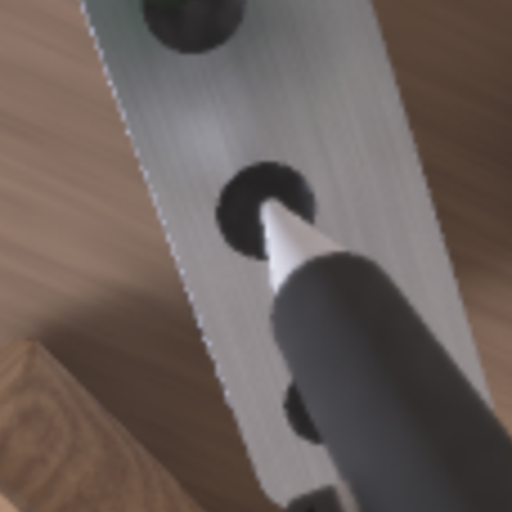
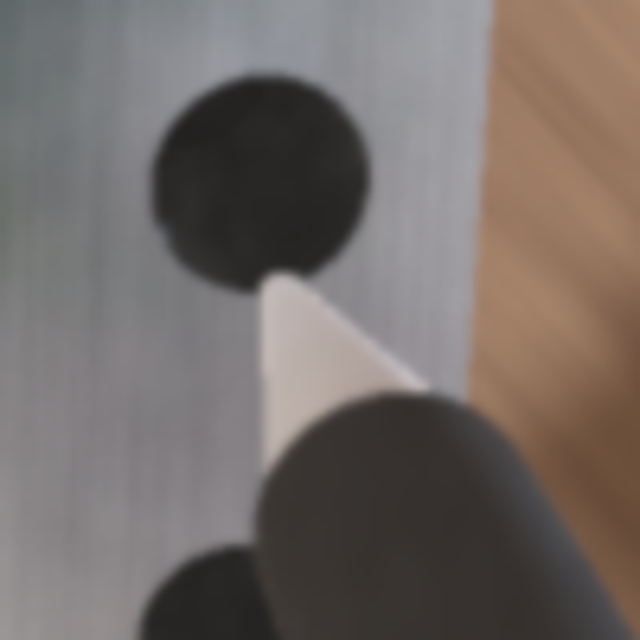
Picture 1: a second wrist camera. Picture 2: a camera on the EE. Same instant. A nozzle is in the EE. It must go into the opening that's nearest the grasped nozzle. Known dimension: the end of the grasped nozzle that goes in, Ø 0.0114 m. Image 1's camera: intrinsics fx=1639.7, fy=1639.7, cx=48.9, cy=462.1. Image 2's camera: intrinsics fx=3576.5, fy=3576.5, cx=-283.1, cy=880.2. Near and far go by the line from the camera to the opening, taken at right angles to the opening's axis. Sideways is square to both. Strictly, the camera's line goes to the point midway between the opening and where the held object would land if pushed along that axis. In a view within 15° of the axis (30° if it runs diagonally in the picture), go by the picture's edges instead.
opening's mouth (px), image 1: [266, 211]
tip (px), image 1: [271, 209]
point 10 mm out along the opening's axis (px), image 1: [275, 231]
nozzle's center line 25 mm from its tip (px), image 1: [304, 263]
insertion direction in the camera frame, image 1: [0.00, -0.39, 0.92]
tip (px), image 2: [281, 294]
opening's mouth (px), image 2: [260, 184]
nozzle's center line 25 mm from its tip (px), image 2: [340, 415]
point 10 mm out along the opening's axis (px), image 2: [283, 222]
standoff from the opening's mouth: 12.2 mm
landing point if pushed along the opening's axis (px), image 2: [253, 244]
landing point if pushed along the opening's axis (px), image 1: [259, 185]
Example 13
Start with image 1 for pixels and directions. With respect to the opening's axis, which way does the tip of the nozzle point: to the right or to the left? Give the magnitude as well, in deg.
left, 1 degree
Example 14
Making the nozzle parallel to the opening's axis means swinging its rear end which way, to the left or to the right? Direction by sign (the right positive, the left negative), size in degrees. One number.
-1
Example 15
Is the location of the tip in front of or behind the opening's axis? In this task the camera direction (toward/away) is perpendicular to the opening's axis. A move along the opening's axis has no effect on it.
in front
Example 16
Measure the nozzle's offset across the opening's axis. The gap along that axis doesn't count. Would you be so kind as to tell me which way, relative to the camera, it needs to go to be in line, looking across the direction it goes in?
Away from the camera
